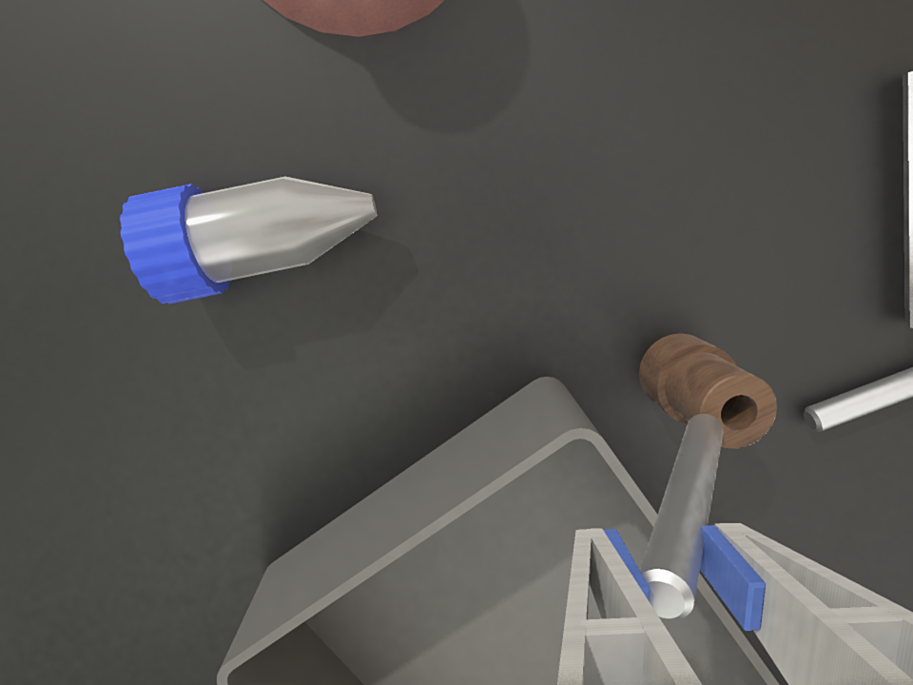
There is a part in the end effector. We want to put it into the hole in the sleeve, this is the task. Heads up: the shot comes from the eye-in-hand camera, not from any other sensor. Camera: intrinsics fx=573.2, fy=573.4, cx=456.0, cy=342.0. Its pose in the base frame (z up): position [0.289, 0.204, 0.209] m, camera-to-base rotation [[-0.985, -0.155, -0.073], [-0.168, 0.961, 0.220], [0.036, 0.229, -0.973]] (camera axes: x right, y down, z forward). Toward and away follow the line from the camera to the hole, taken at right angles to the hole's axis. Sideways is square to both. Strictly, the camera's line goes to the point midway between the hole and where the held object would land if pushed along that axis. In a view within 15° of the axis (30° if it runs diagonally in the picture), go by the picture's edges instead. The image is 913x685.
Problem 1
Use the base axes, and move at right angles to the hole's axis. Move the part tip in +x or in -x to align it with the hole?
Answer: -x
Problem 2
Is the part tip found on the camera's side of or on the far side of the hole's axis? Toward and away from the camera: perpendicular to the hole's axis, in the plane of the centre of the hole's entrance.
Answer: camera's side
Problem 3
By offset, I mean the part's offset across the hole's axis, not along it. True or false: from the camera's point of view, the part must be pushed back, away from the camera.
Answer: True
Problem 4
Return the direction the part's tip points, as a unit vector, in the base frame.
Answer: [-0.48, -0.12, -0.87]
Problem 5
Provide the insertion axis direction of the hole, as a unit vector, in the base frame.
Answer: [0.00, 0.00, -1.00]
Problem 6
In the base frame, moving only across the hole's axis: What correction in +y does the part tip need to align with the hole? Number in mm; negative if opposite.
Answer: -4.5
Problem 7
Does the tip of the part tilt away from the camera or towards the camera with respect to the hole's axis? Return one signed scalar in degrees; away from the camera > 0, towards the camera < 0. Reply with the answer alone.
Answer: 24
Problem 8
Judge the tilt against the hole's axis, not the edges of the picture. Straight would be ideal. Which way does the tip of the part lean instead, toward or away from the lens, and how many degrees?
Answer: Away from the lens, 24°
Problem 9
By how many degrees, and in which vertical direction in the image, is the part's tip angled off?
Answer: 19° up
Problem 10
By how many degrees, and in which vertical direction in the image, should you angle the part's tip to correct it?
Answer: 19° down
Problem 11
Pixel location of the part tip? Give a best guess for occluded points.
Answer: (705, 428)
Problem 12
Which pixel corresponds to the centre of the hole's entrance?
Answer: (739, 412)
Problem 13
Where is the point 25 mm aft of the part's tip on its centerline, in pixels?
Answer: (693, 474)
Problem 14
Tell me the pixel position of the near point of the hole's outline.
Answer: (725, 402)
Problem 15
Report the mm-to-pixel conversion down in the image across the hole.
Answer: 4.3
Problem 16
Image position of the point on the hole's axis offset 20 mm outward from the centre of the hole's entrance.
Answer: (790, 447)
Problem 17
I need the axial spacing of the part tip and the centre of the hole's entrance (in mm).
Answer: 1.6
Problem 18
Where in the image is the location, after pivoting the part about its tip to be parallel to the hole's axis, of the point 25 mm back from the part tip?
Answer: (765, 477)
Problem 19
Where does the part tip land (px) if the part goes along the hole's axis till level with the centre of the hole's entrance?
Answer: (702, 425)
